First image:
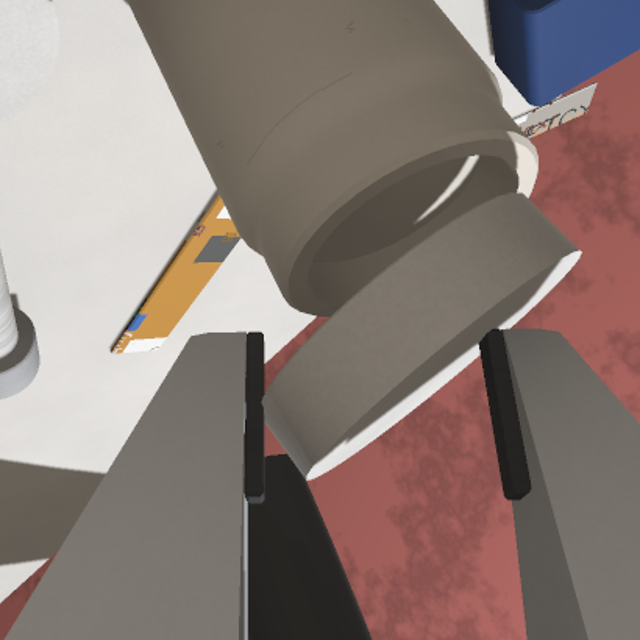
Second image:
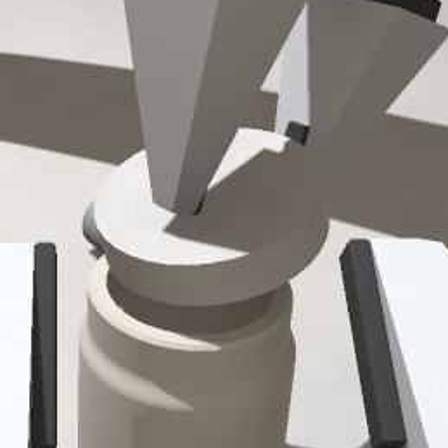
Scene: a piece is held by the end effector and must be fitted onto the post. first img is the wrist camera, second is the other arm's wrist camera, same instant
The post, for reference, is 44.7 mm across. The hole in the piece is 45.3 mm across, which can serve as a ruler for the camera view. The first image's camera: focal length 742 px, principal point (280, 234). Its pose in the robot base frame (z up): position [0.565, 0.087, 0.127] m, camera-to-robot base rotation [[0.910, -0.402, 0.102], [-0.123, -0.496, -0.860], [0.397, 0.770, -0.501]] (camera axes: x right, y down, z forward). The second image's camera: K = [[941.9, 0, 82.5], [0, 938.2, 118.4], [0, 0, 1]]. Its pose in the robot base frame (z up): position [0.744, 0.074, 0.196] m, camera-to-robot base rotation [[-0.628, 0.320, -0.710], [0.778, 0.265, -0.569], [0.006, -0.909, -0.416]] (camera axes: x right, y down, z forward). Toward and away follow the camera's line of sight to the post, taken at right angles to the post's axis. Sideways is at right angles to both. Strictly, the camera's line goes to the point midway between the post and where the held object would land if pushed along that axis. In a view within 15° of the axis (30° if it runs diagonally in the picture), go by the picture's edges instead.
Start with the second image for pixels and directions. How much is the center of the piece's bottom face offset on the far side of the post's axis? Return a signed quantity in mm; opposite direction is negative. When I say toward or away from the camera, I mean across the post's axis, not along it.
+7.2
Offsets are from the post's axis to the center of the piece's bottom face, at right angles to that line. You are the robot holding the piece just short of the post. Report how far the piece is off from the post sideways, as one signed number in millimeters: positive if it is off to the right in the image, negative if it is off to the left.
+4.6 mm
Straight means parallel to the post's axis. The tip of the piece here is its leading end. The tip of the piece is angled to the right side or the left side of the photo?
It is angled to the right side.
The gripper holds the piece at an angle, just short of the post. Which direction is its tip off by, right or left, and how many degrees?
Right, 13 degrees
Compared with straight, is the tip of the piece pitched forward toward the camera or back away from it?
The tip is pitched back away from the camera.
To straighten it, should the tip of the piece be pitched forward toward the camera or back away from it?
The tip should be pitched forward toward the camera.
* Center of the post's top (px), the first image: (414, 238)
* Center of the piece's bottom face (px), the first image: (394, 310)
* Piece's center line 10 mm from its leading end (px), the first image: (439, 363)
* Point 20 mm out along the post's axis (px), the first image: (482, 346)
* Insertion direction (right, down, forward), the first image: [-0.40, -0.77, 0.50]
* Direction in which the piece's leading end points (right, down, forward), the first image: [-0.60, -0.72, 0.35]
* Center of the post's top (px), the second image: (189, 282)
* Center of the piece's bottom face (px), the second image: (214, 230)
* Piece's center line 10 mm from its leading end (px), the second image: (206, 193)
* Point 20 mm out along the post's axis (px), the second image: (194, 203)
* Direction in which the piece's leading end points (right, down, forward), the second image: [0.23, 0.85, 0.48]
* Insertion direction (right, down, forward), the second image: [-0.01, 0.91, 0.42]
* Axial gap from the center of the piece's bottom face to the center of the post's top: 9.6 mm
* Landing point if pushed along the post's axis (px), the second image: (211, 266)
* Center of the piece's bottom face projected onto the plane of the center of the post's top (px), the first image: (364, 259)
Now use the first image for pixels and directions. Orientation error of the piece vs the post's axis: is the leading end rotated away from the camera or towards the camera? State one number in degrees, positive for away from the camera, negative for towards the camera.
-11
